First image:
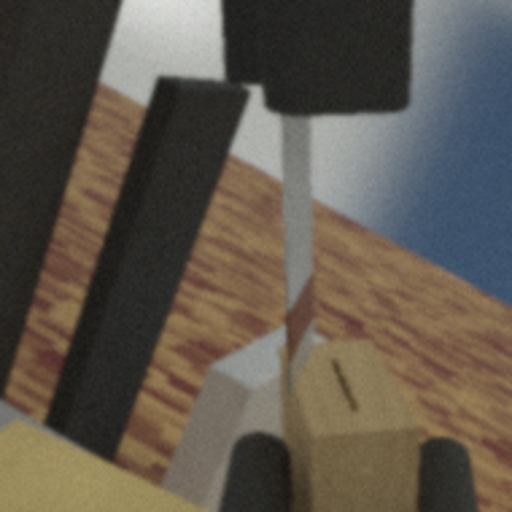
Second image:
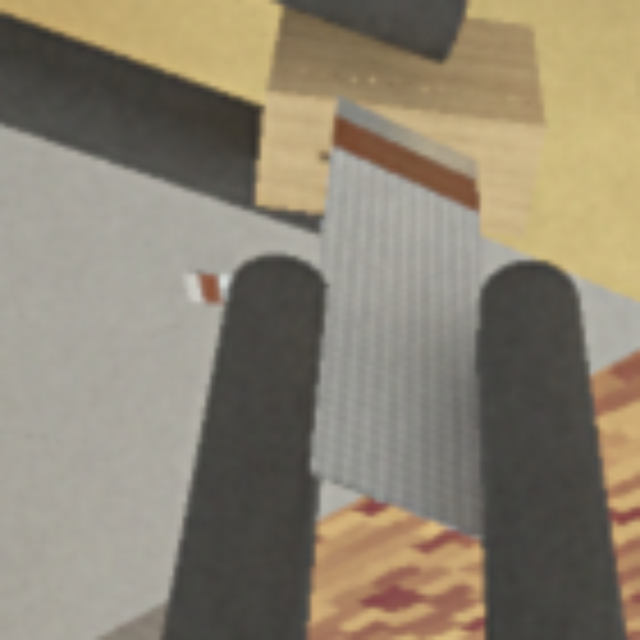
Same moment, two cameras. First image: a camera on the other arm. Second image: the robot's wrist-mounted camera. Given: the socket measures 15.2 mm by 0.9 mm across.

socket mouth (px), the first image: (343, 382)
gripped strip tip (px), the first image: (301, 369)
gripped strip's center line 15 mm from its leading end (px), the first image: (299, 248)
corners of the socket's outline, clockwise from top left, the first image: (329, 359), (336, 358), (359, 409), (352, 409)
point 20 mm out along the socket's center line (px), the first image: (344, 222)
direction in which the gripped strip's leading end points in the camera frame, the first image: [-0.02, 0.87, 0.50]
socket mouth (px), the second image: (399, 166)
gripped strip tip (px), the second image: (407, 130)
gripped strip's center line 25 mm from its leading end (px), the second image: (404, 271)
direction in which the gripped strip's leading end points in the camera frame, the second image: [-0.05, -0.54, 0.84]
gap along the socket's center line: 2 mm
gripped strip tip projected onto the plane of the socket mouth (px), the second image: (407, 119)
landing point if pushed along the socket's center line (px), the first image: (302, 385)

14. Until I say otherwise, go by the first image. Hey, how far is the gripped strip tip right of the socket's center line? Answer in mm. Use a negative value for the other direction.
-5

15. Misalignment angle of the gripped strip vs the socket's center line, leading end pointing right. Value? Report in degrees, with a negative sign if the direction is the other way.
0

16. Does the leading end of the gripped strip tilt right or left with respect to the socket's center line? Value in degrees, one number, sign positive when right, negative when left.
0

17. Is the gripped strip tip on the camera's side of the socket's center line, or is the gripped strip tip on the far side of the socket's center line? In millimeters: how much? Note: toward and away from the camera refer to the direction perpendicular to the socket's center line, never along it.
1 mm to the camera's side

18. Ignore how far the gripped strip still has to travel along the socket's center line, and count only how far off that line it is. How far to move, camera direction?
1 mm away from the camera.

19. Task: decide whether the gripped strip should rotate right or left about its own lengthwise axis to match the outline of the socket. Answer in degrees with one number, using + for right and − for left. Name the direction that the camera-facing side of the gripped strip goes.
20

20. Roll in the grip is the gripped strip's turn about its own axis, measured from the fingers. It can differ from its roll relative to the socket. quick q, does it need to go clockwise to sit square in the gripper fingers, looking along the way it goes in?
no

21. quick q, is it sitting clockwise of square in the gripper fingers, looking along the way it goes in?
yes

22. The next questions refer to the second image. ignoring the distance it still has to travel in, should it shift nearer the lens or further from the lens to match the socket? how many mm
further from the lens, 5 mm

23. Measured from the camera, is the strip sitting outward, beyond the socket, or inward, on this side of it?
Inward
